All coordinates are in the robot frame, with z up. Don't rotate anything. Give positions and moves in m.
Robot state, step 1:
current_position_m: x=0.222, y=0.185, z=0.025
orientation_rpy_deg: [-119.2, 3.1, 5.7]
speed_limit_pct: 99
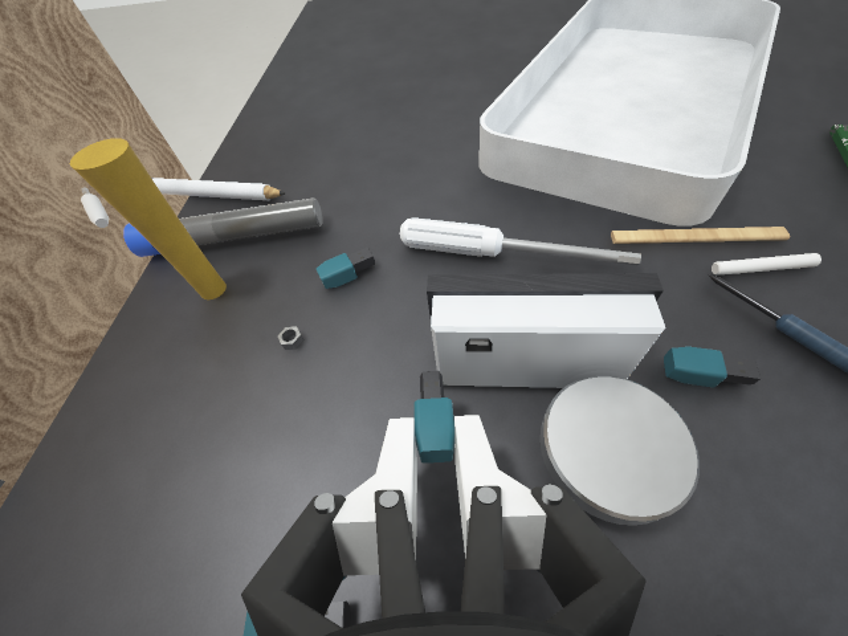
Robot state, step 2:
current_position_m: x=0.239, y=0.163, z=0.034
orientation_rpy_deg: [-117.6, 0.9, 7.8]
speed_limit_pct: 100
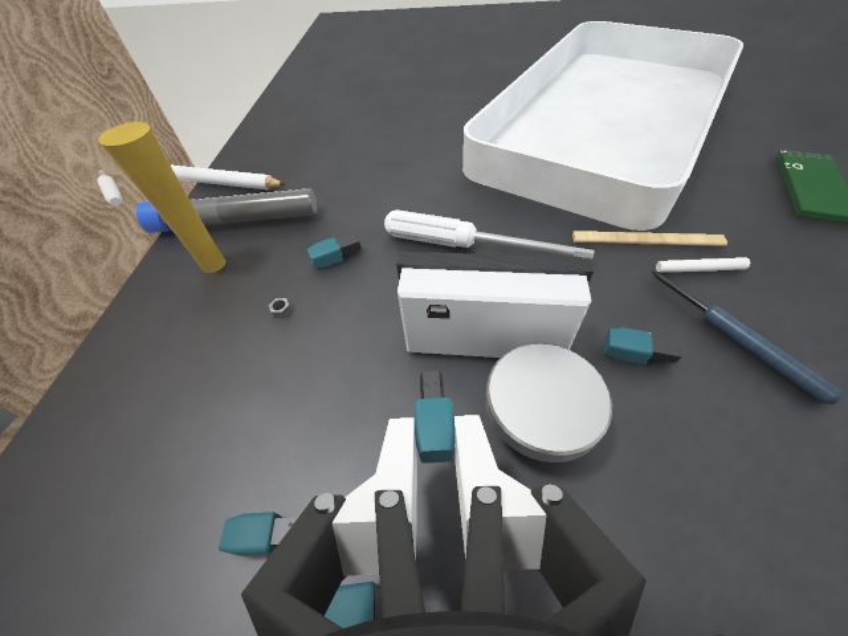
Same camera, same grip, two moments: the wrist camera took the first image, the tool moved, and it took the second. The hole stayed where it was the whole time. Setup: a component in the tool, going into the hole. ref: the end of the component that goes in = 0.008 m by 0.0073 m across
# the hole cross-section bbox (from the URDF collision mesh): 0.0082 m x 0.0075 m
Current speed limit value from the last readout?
100%
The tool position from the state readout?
x=0.239, y=0.163, z=0.034
